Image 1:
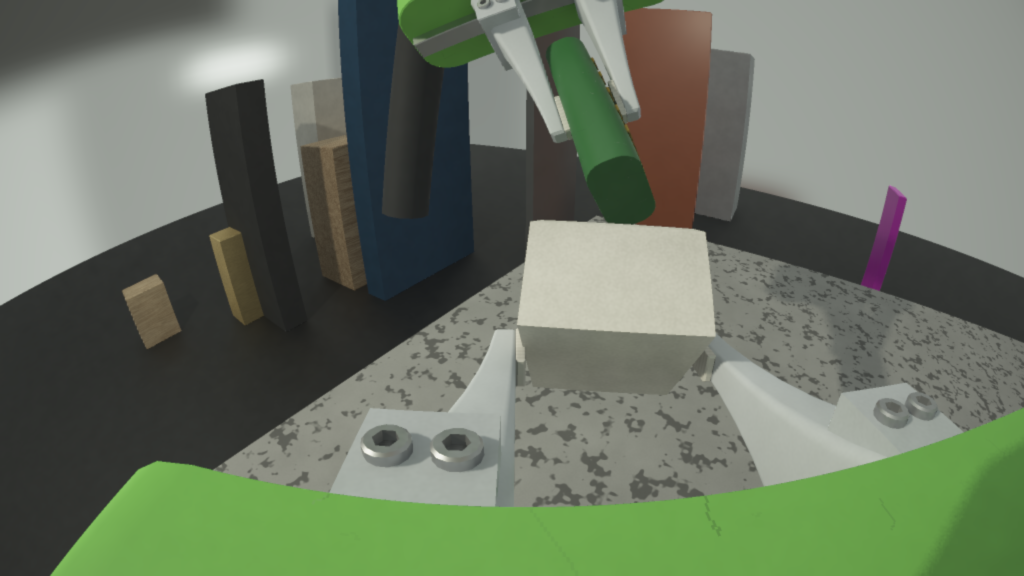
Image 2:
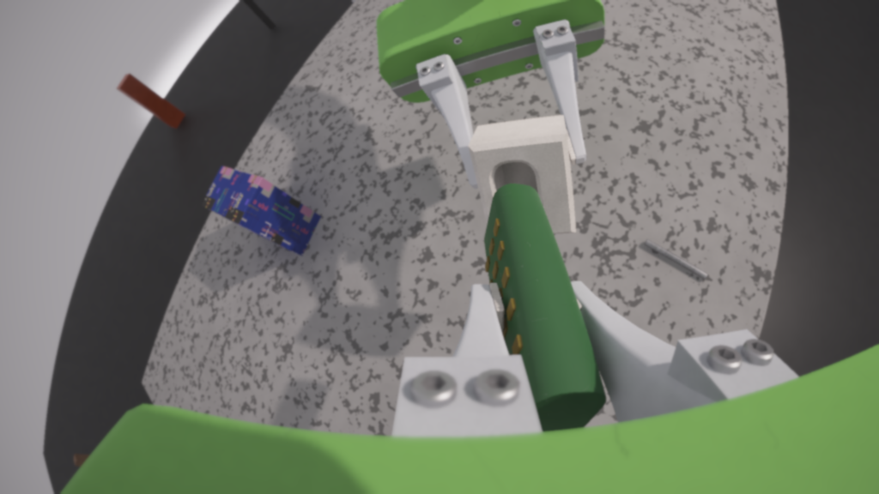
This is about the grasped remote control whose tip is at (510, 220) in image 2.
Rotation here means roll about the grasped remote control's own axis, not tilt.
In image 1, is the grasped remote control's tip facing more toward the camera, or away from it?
Toward
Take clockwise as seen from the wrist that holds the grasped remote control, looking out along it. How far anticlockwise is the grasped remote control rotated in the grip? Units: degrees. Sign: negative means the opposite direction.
-7.3
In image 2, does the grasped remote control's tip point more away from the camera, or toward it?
Away
